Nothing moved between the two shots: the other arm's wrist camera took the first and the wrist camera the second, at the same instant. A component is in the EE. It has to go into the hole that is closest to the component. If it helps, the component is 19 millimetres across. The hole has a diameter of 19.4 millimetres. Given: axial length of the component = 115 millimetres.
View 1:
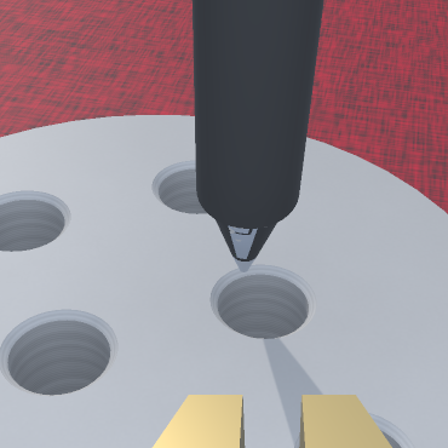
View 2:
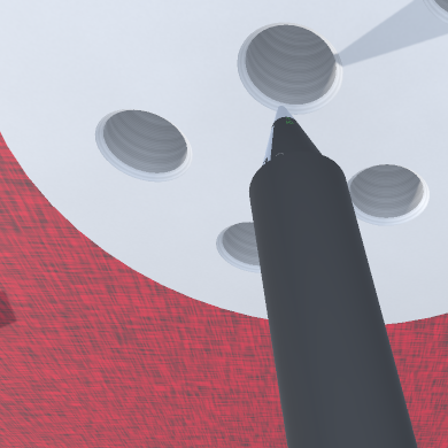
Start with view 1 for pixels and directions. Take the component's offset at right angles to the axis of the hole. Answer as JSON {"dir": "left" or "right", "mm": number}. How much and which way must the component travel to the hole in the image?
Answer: {"dir": "right", "mm": 4.5}
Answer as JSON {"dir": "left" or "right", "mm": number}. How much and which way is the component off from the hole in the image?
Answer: {"dir": "left", "mm": 4.5}
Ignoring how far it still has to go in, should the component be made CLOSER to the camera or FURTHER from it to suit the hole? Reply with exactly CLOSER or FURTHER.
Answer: CLOSER
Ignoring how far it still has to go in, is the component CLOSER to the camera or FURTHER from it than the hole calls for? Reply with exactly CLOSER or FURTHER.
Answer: FURTHER
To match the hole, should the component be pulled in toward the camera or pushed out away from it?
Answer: Pulled in
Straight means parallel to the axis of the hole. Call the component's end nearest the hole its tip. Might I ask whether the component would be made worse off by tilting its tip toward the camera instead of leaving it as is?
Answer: No
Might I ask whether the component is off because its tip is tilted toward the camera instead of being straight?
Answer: No
